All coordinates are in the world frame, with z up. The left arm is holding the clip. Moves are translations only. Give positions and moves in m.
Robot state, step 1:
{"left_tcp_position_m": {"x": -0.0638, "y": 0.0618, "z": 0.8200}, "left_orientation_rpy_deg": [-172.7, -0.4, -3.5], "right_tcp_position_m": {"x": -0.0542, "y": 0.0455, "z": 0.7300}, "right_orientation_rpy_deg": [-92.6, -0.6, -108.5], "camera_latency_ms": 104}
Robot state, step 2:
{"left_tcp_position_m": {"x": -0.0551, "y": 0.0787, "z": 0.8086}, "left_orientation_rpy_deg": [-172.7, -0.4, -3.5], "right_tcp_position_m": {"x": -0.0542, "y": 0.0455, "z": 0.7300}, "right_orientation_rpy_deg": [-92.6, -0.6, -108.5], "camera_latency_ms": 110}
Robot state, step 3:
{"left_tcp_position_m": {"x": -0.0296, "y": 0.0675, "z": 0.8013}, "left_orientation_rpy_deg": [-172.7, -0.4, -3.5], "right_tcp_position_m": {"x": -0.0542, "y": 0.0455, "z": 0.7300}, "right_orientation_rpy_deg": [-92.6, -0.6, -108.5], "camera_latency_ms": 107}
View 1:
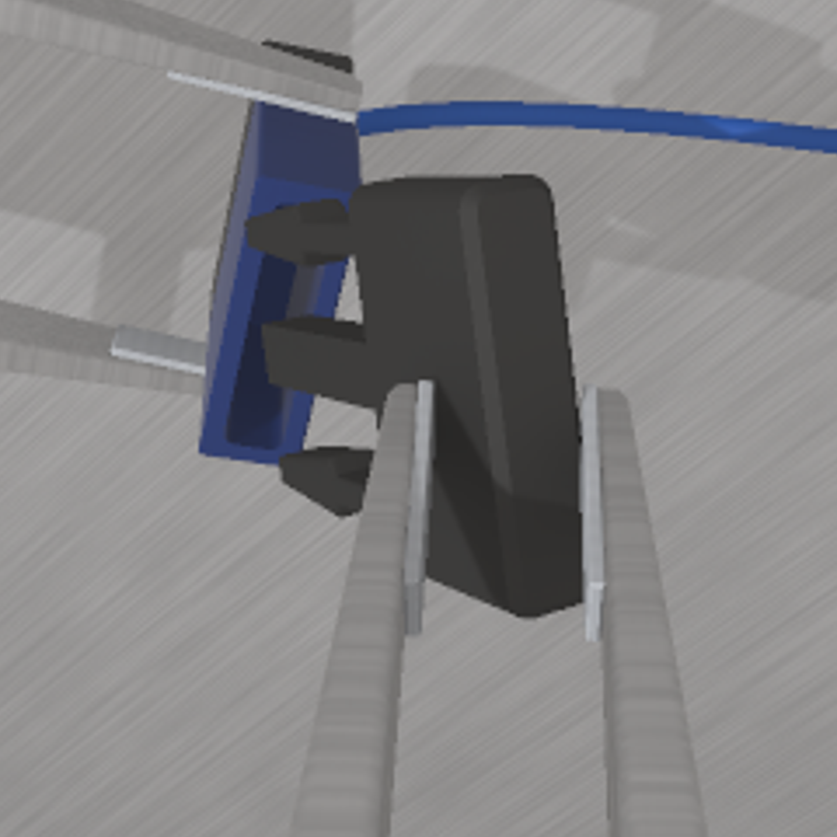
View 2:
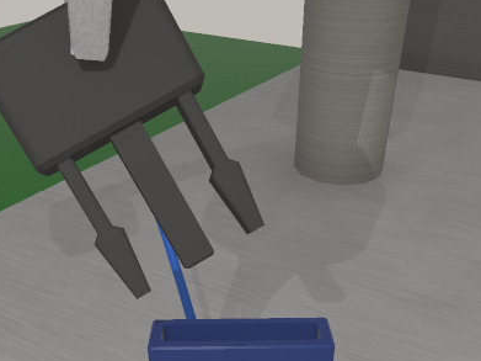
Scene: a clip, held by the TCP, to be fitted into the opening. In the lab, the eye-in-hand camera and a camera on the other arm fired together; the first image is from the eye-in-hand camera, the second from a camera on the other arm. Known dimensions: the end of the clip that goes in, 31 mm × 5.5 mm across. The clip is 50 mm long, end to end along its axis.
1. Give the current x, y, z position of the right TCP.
{"x": -0.0542, "y": 0.0455, "z": 0.7300}
